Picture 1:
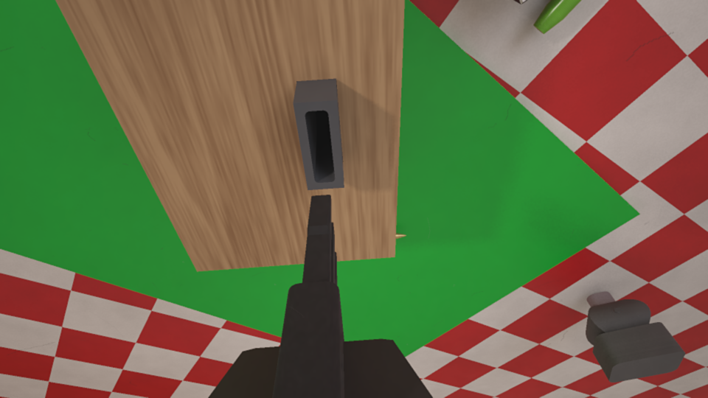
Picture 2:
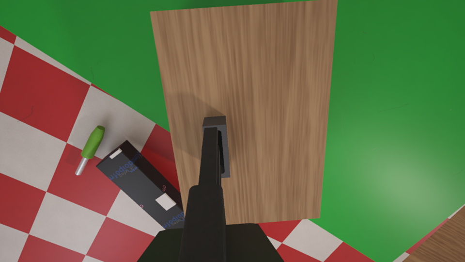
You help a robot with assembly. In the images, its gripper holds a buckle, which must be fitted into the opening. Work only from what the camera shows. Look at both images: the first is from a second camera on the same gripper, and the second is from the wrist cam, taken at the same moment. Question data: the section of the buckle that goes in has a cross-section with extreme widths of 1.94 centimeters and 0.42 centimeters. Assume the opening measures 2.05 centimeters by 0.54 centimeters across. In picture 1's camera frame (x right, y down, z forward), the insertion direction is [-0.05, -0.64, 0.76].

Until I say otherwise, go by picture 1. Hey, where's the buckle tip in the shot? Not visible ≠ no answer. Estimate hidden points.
(324, 228)
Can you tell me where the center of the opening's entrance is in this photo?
(321, 149)
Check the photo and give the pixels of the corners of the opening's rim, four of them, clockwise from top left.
(304, 111), (327, 109), (335, 181), (315, 183)
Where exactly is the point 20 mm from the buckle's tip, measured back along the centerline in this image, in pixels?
(322, 293)
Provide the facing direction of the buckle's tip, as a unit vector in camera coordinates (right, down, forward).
[-0.05, -0.51, 0.86]
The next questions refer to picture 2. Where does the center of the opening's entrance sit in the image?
(216, 153)
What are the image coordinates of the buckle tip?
(213, 149)
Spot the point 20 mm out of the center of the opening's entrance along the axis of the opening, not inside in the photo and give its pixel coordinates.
(215, 178)
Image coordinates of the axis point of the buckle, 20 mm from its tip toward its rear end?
(211, 192)
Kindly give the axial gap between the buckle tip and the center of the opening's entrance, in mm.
17.5
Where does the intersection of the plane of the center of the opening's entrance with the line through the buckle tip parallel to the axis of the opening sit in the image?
(214, 131)
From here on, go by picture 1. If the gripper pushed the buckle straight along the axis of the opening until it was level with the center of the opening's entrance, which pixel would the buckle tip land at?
(325, 181)
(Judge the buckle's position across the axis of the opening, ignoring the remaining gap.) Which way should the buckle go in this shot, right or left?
It should go left.
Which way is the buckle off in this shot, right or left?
It's off to the right.
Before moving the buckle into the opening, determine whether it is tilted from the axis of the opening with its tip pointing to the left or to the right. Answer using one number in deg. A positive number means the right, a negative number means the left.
+0.9
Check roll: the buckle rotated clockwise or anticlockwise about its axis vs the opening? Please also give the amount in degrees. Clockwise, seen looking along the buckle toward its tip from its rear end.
0.4° clockwise
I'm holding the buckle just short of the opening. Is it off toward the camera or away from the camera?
It's off away from the camera.
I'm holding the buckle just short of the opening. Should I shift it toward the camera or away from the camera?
I should shift it toward the camera.
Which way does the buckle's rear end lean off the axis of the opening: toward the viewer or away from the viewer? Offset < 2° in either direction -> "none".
Toward
